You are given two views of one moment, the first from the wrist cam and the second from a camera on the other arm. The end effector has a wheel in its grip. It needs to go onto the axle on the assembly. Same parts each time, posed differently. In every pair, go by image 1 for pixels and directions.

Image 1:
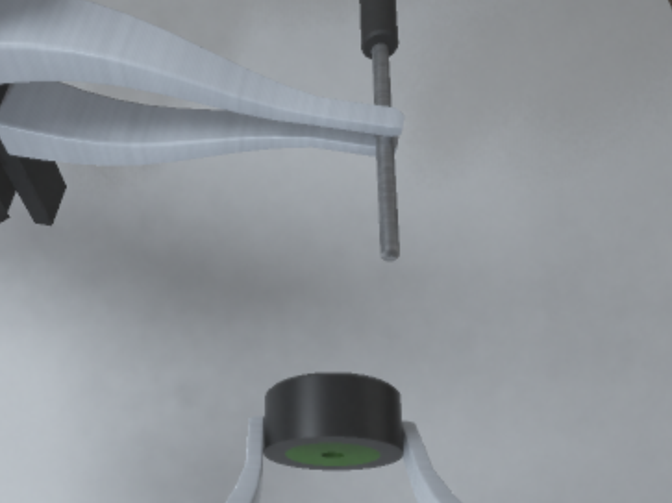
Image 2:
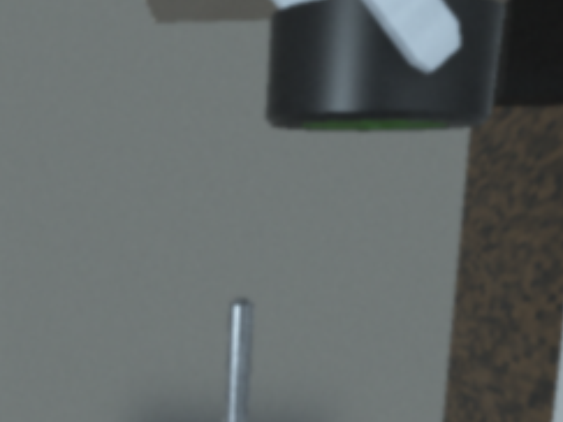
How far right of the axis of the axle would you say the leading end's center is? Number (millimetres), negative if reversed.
-12.1

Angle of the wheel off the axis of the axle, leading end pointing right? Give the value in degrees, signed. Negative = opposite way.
0

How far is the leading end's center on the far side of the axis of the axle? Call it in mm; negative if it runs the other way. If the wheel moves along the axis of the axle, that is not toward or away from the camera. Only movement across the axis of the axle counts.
12.7

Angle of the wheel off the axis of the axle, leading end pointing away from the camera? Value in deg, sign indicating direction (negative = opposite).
0

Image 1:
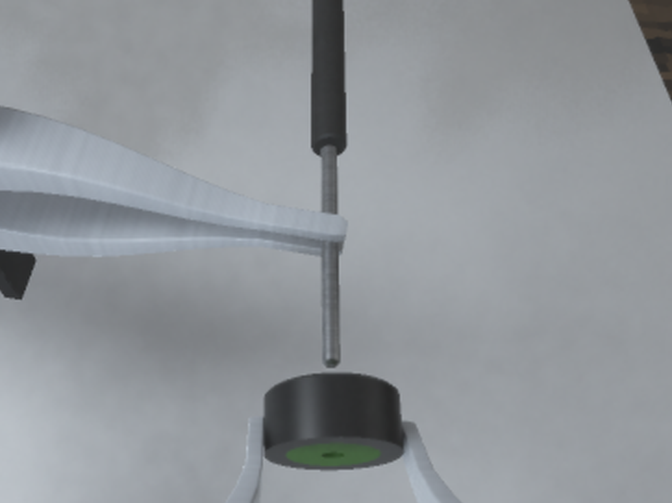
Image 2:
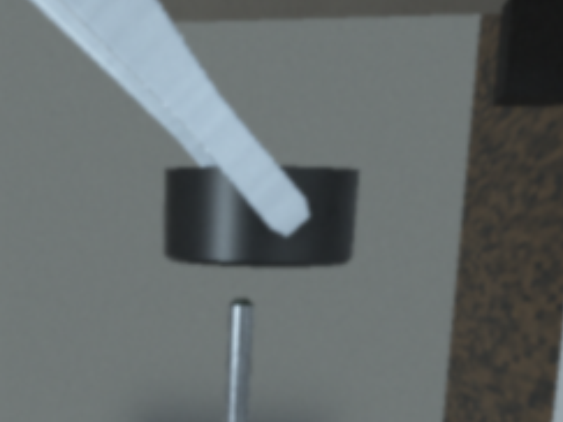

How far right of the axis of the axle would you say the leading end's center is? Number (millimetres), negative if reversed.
-0.1

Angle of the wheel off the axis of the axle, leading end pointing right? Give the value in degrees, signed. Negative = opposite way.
-1

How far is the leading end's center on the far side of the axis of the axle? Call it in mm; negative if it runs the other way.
1.9

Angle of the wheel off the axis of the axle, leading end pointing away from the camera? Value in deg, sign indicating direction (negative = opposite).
0

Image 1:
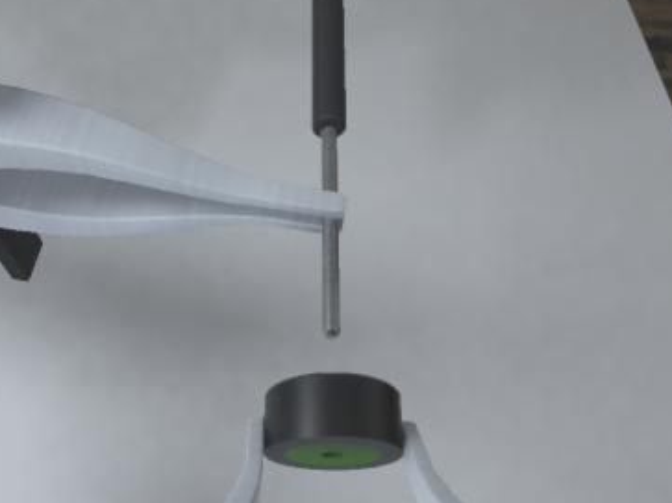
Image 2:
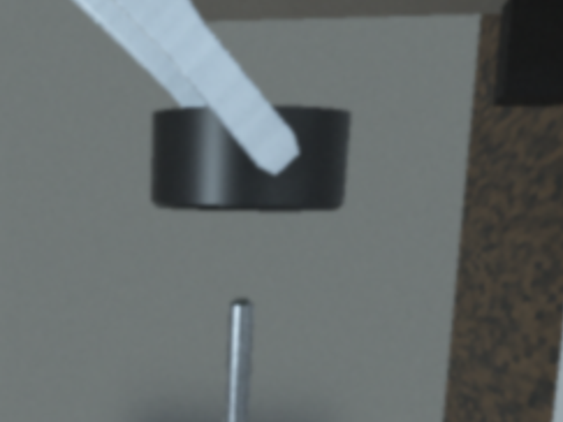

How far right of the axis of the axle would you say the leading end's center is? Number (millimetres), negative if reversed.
0.0

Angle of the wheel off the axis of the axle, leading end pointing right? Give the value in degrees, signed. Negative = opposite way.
0

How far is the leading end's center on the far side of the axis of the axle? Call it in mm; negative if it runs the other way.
0.0

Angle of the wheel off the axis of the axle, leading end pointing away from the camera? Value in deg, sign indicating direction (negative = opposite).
0

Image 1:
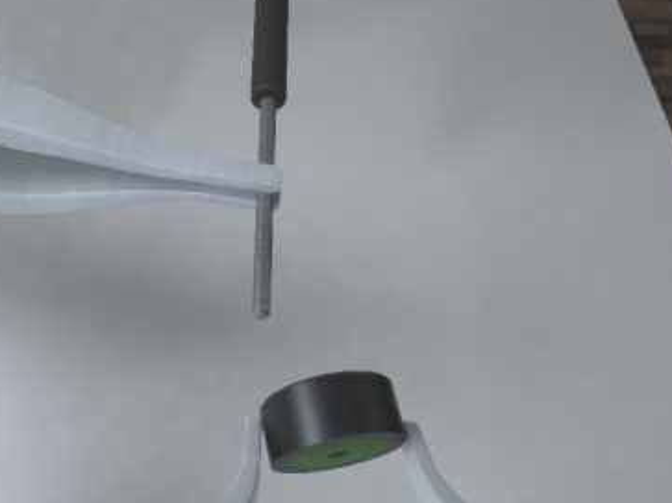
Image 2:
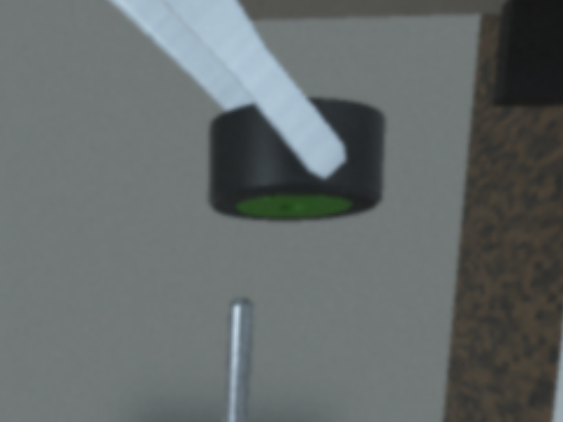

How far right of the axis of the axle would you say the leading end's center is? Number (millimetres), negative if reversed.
12.9

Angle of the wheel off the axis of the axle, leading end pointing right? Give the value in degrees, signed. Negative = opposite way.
-12

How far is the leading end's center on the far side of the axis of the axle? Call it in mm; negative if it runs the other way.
9.5

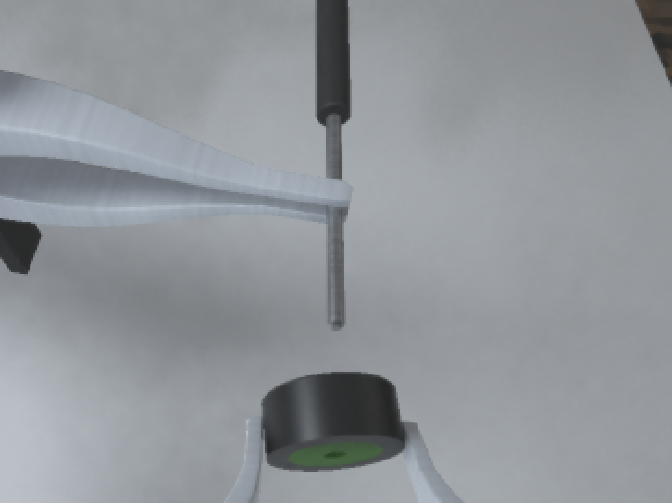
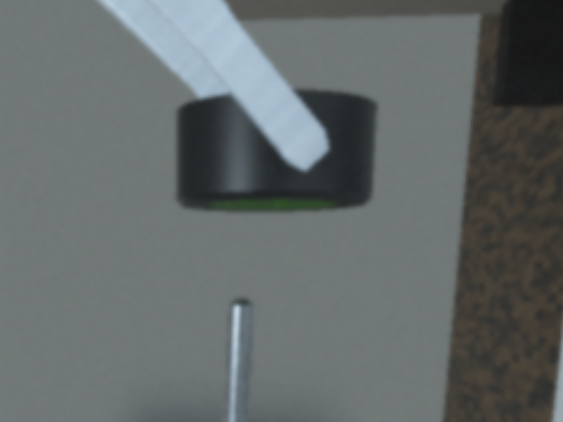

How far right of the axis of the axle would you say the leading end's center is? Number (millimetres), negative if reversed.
-1.8

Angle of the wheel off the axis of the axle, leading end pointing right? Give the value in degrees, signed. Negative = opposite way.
-6

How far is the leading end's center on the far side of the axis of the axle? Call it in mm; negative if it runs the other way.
3.3

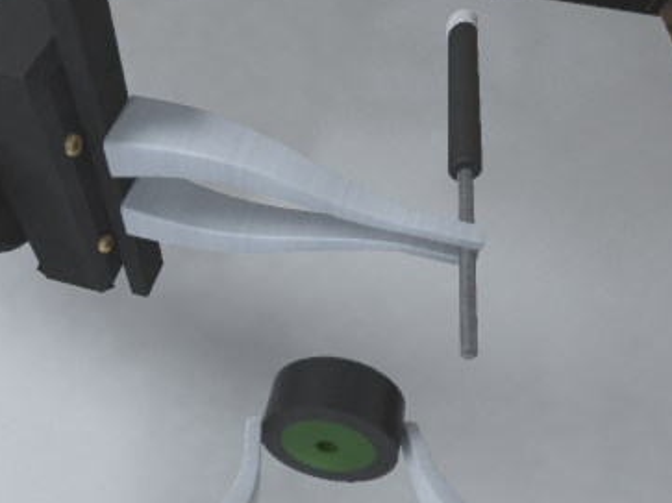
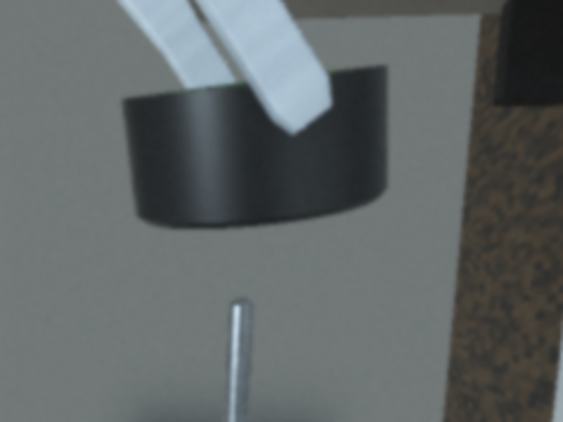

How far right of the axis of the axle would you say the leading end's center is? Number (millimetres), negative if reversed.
-26.3

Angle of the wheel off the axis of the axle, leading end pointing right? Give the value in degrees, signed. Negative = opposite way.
5

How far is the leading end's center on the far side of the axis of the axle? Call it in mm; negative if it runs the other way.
-6.5

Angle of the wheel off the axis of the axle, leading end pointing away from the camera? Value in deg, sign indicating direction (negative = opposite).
8
